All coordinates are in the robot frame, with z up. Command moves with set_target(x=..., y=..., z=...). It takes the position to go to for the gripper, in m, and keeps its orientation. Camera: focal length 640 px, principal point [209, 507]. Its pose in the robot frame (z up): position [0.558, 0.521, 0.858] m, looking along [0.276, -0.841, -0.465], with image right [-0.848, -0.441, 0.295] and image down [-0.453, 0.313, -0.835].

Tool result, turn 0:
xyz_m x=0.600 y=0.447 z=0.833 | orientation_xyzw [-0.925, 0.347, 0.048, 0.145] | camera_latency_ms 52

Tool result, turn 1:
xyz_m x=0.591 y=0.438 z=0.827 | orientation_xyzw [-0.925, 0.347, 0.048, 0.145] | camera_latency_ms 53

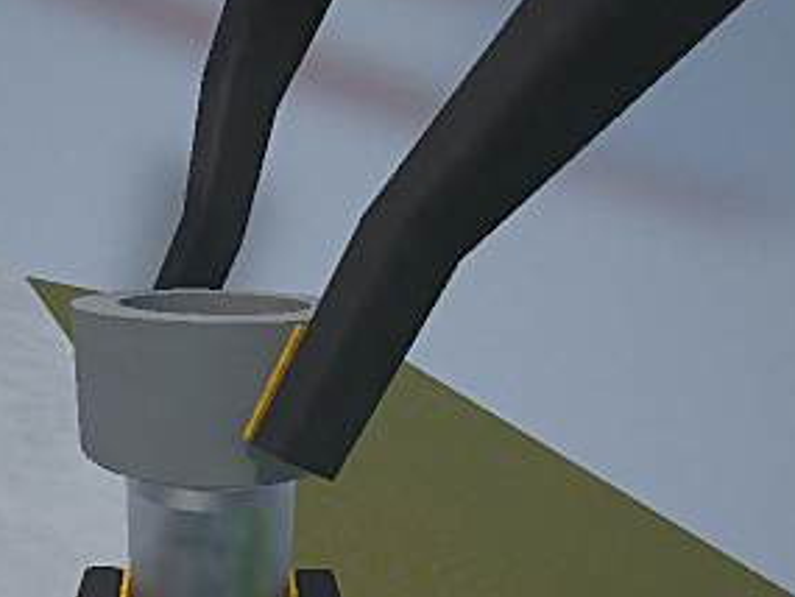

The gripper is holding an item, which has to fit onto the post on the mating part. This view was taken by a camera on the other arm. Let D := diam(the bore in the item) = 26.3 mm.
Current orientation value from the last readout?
[-0.925, 0.347, 0.048, 0.145]
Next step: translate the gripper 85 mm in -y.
set_target(x=0.591, y=0.353, z=0.827)
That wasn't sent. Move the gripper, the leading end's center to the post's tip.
set_target(x=0.590, y=0.438, z=0.823)
